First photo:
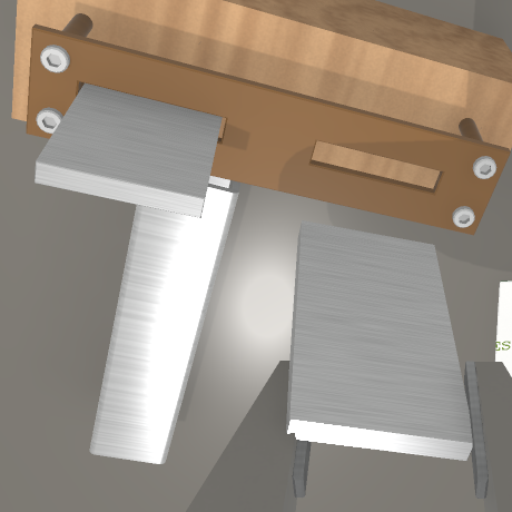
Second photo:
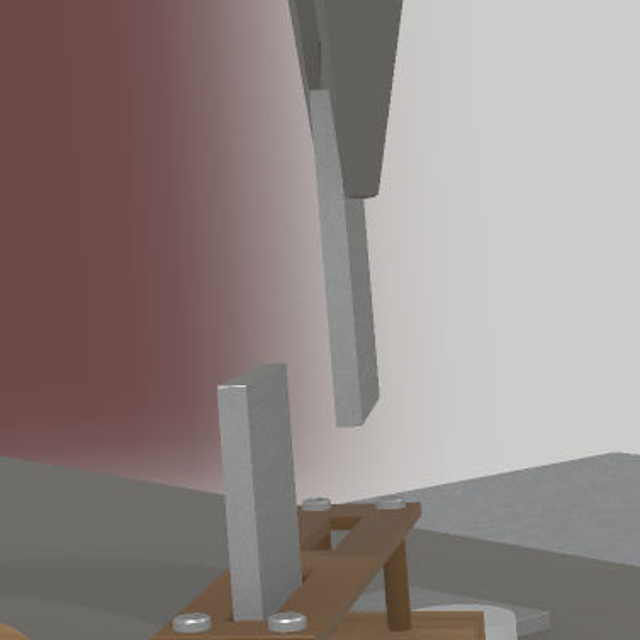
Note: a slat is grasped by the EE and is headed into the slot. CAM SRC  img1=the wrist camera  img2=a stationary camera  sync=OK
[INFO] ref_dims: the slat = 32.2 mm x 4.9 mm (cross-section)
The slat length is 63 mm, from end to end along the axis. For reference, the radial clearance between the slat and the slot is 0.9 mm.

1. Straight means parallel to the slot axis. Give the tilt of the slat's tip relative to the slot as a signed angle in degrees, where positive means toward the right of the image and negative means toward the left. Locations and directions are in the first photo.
+2°
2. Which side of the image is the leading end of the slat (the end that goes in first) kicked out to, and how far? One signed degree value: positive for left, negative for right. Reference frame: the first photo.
-2°
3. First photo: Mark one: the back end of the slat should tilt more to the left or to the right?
right
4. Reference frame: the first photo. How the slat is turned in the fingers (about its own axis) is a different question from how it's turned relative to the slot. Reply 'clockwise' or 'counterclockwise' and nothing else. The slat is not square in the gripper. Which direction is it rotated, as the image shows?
clockwise
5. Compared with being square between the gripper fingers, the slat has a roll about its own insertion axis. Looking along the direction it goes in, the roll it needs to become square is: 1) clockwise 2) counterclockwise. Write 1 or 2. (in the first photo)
2
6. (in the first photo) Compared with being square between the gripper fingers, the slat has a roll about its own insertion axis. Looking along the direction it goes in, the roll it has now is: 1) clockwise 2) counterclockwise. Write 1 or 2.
1
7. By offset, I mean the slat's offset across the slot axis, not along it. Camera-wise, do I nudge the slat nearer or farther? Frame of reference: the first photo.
nearer
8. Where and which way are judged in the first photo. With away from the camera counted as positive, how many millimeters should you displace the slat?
-6.2 mm
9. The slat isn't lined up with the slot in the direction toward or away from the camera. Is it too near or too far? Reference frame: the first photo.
Too far
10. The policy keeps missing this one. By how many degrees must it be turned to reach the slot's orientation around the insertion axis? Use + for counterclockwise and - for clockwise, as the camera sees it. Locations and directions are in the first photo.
-3°
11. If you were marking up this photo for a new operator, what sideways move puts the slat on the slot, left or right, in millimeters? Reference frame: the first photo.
Right, 5.3 mm
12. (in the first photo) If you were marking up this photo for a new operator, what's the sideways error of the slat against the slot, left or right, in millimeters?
Left, 5.3 mm
